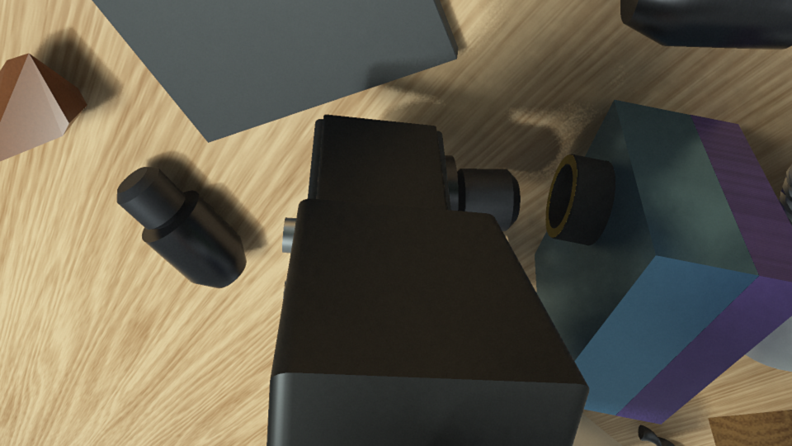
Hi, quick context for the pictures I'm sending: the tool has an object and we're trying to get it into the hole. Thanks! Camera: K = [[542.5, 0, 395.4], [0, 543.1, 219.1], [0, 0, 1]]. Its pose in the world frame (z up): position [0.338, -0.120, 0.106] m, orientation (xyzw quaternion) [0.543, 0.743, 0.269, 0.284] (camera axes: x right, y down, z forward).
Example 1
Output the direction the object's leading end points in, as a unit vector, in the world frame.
[-0.20, 0.96, -0.17]
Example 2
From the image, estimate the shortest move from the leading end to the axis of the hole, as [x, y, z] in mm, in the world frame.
[-3.8, -0.4, 0.2]
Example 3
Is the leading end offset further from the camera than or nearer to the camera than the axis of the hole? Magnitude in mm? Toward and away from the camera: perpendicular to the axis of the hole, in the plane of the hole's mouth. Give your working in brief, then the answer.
Leading end at (514, 200), hole at (560, 196)
Gap along the axis ≈ 8.9 mm
Pushed straight in, it lands at (553, 208)
Its miss has a component of 3.7 px further from the camera
Scale that way ≈ 1.37 px/mm
Offset = 3.7 / 1.37 = 2.7 mm
So: 2.7 mm further
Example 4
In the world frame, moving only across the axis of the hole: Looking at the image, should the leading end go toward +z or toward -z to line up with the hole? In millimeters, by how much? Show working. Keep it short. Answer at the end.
Move toward the bottom of the picture ≈ -2.8 mm, along [0.75, 0.08, 0.66]
Move further from the camera ≈ -2.7 mm, along [0.65, 0.07, -0.76]
z: -2.8 × 0.66 + -2.7 × -0.76 = 0.2 mm
So: 0.2 mm +z
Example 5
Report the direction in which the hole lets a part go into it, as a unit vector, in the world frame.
[-0.11, 0.99, 0.00]
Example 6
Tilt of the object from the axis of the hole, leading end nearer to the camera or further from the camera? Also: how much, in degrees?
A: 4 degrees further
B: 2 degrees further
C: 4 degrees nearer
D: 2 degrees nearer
A
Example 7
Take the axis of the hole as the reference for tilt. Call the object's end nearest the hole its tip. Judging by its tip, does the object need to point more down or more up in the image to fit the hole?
down
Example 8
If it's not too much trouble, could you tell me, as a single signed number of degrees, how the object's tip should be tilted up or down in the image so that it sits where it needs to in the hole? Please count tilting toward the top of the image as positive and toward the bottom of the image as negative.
-11°
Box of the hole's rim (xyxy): [548, 163, 573, 228]
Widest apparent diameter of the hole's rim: 66 px
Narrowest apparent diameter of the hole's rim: 20 px
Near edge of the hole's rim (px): (570, 197)
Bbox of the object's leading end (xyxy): [508, 178, 520, 221]
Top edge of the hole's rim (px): (567, 163)
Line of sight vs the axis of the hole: 73 degrees
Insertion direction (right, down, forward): [0.98, 0.19, 0.01]
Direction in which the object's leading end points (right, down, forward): [1.00, 0.00, 0.06]
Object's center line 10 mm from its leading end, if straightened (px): (469, 191)
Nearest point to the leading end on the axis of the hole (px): (519, 188)
